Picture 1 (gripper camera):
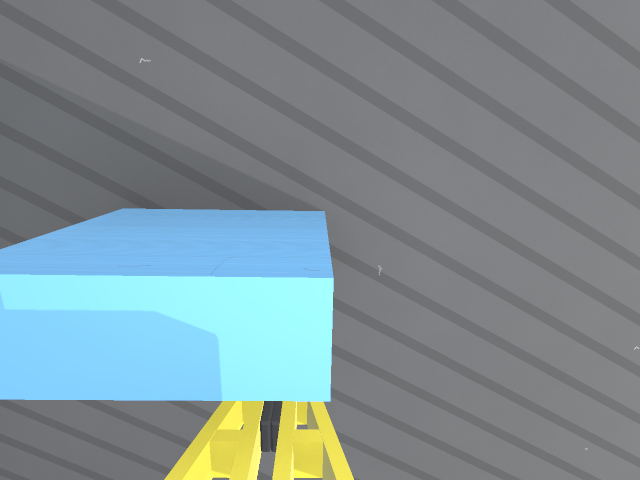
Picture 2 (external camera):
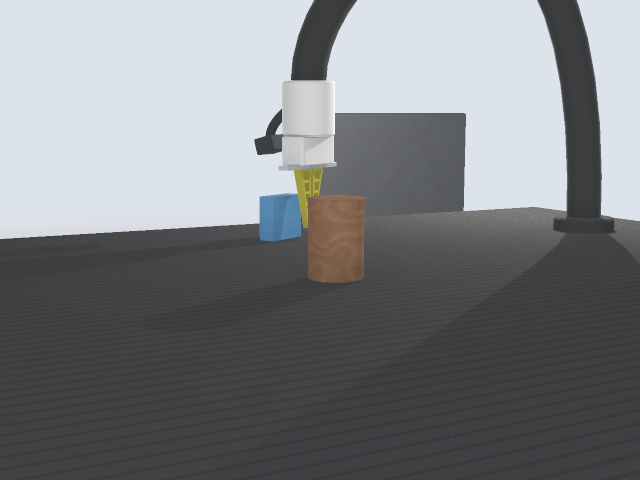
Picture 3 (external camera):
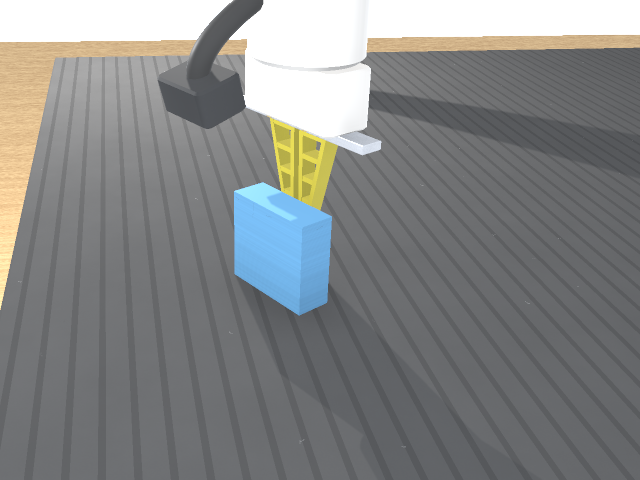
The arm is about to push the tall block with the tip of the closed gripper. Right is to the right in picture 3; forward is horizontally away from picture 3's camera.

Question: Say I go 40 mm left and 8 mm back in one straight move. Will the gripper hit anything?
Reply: Yes
